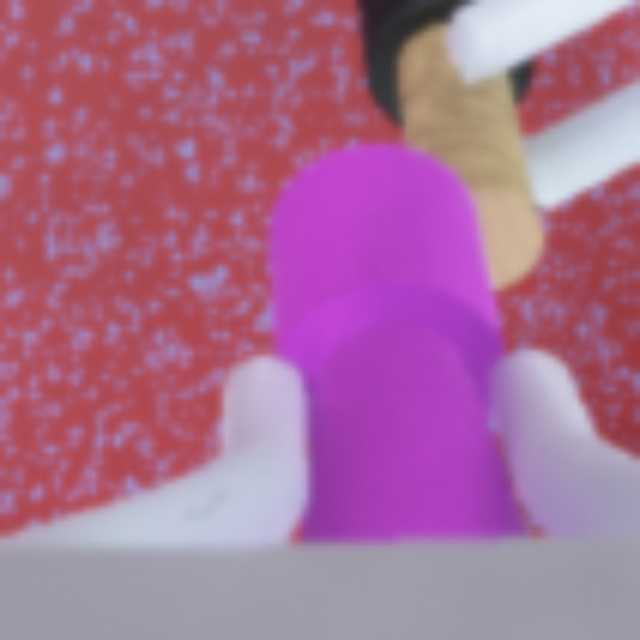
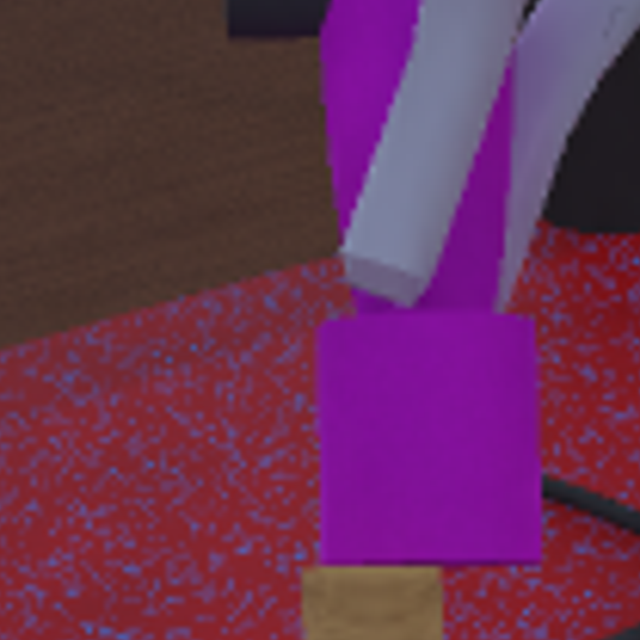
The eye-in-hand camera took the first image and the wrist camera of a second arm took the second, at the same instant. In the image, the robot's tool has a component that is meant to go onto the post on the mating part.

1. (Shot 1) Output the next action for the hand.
Move the component 8.4 mm to the right and 2.9 mm away from the viewer. Then slide it straight on.
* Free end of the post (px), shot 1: [481, 243]
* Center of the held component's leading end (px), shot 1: [372, 230]
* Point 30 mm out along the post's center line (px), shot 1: [525, 505]
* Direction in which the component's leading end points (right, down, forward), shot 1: [-0.01, -0.57, 0.82]
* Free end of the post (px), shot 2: [371, 568]
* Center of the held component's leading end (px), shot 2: [431, 566]
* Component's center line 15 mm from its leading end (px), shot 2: [427, 367]
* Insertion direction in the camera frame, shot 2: [0.03, 1.00, 0.03]
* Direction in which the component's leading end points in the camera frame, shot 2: [0.02, 1.00, 0.05]
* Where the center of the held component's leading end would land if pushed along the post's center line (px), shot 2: [431, 570]
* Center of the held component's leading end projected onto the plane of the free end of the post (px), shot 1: [372, 228]
